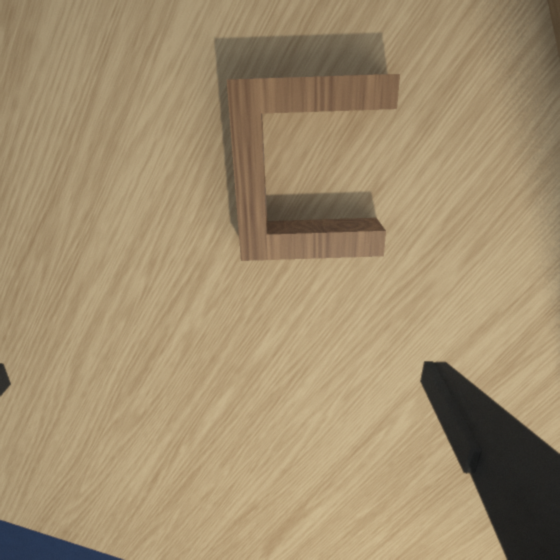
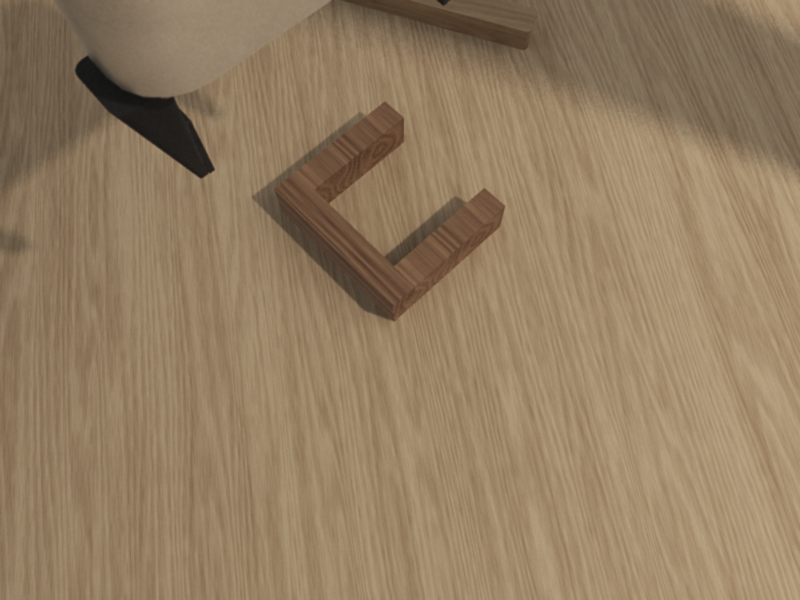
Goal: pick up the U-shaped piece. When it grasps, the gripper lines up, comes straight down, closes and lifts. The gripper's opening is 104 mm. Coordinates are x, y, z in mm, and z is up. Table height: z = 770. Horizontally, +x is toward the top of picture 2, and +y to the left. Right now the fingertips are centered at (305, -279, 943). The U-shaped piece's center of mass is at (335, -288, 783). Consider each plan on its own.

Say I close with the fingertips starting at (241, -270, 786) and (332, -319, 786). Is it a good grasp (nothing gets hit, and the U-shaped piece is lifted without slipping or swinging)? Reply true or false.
true

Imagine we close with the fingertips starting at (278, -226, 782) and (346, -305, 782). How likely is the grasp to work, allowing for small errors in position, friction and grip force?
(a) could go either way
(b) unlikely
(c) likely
c

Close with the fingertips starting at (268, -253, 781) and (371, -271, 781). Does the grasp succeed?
No

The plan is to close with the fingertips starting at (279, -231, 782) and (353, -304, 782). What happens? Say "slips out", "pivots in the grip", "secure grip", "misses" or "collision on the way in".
secure grip

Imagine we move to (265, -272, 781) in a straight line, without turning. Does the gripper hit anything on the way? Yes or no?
Yes

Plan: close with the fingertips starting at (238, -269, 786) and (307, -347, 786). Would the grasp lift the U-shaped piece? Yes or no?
No

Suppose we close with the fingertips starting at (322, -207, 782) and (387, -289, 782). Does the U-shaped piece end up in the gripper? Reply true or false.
false

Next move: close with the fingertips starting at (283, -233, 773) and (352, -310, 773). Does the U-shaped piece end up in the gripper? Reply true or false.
true

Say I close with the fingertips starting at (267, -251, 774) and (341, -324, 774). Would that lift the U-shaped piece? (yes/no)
yes

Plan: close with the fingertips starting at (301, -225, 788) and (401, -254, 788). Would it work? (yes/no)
no

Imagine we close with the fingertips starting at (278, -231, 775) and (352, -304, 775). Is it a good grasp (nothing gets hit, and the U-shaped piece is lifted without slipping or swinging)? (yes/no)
yes
